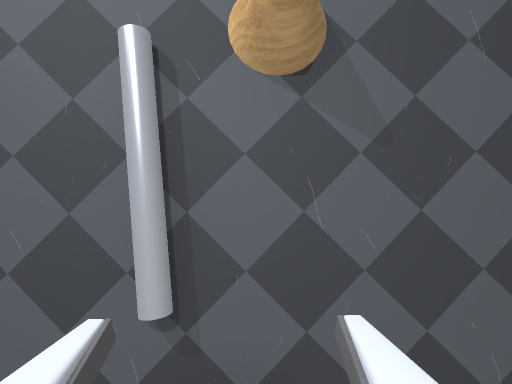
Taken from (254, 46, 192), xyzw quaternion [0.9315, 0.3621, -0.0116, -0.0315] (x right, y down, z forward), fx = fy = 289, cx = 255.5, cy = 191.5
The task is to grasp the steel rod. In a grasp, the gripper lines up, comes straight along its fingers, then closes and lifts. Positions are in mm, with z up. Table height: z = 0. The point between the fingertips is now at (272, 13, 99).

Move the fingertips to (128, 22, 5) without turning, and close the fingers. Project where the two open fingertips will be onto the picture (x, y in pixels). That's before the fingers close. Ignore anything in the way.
(37, 110) and (142, 108)

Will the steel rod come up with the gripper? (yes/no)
no
